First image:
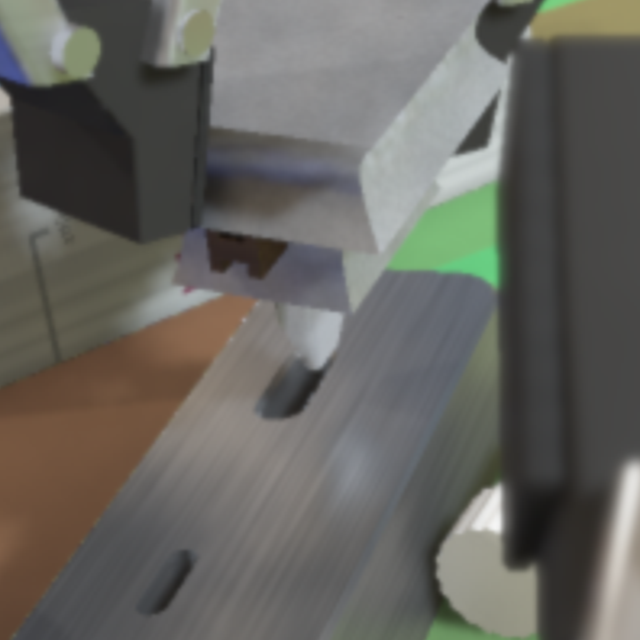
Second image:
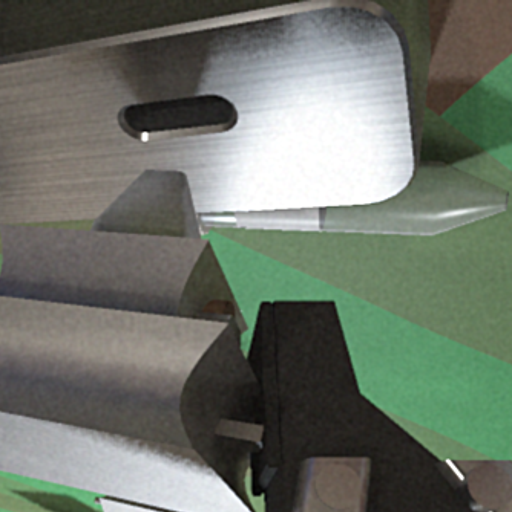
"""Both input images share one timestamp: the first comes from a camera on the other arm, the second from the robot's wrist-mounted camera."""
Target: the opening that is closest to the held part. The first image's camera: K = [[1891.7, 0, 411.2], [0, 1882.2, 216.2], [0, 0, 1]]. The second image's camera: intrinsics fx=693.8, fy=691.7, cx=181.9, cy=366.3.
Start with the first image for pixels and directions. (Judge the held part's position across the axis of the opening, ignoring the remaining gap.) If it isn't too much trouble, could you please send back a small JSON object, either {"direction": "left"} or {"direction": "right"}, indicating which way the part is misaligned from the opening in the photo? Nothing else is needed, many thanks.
{"direction": "right"}
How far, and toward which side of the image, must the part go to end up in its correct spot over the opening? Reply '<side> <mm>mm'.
left 3.6mm
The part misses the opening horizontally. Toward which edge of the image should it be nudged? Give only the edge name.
left
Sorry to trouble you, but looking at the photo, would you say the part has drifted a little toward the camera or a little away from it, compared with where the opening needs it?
toward
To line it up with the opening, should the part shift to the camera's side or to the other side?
the other side
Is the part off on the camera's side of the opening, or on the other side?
the camera's side
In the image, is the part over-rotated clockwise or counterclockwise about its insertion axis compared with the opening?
clockwise
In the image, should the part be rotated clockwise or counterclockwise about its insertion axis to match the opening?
counterclockwise
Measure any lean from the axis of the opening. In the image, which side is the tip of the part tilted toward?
Left
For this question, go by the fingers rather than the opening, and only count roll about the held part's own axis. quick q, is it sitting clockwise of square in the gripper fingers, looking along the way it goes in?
no
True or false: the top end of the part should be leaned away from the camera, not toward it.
True
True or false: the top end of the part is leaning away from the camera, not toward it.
False
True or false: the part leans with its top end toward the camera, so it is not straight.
True
